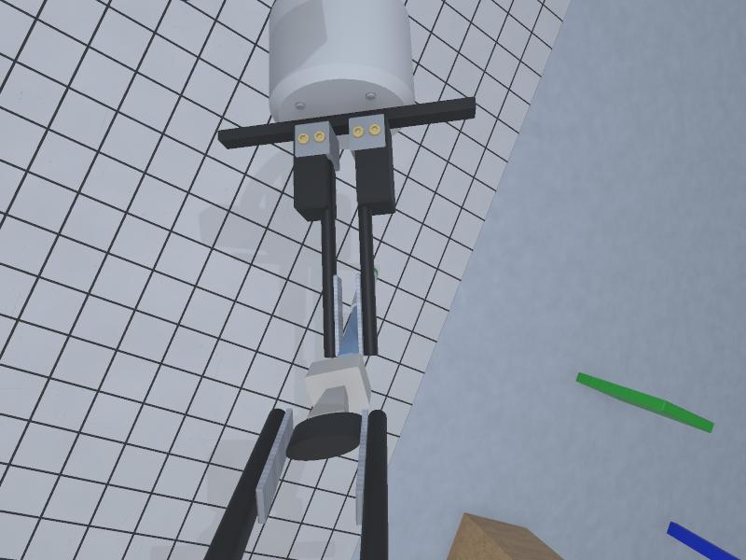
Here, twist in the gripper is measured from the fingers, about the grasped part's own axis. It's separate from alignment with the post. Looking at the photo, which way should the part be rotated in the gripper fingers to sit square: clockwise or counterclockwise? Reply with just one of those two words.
clockwise

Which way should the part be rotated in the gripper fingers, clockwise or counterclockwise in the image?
Clockwise

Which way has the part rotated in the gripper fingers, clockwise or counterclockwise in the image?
Counterclockwise
